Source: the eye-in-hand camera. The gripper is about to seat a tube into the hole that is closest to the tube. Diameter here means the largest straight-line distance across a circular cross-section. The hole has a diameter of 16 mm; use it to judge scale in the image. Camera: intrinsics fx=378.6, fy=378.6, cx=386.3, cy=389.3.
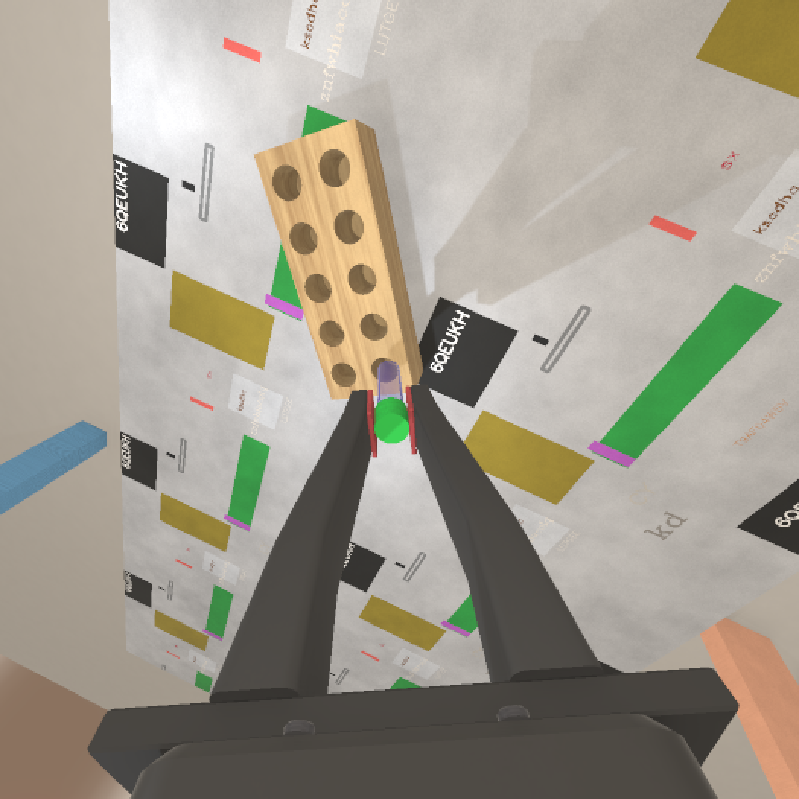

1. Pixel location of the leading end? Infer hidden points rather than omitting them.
(388, 369)
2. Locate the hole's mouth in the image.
(384, 370)
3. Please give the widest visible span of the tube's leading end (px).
20
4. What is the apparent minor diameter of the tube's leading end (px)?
18
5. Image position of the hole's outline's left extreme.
(371, 368)
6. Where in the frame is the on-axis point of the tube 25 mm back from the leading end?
(390, 390)
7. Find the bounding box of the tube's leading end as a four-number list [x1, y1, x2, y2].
[379, 360, 398, 378]
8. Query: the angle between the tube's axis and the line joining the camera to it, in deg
24
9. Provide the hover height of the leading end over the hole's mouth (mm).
9.2
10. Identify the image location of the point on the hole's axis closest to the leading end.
(380, 376)
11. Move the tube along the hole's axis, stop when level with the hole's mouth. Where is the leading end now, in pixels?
(392, 363)
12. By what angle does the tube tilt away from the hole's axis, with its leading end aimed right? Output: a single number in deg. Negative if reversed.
-15
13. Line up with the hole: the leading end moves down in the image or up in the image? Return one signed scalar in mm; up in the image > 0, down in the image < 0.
-4.8
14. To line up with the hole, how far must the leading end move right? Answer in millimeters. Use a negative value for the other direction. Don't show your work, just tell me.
-5.1
